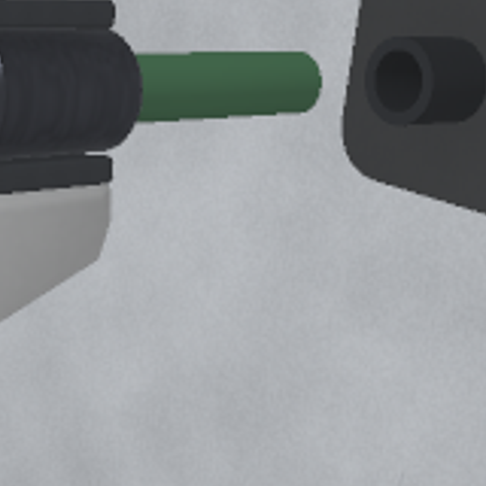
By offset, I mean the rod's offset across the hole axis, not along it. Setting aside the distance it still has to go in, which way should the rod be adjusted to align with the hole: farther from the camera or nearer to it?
Farther

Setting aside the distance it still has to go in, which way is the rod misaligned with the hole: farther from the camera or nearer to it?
Nearer

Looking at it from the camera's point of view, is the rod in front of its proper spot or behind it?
front
